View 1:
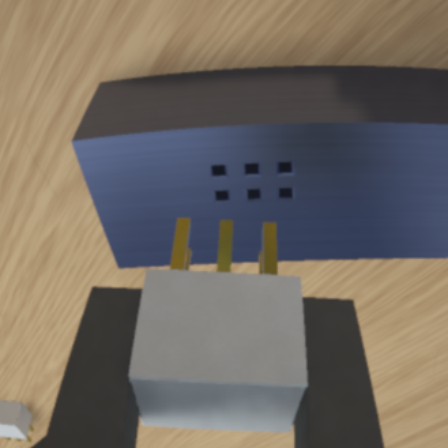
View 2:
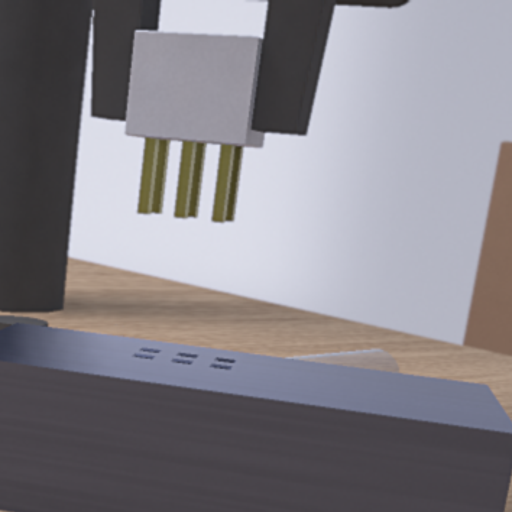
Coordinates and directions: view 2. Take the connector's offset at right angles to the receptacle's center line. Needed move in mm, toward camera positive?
9.6 mm
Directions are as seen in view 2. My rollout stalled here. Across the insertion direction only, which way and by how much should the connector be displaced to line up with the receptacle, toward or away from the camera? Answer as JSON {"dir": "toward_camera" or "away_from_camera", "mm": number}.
{"dir": "toward_camera", "mm": 9.6}
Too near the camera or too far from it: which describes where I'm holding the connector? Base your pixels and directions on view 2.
Too far from it.
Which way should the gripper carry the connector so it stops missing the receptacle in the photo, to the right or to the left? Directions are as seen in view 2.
It should carry it to the right.
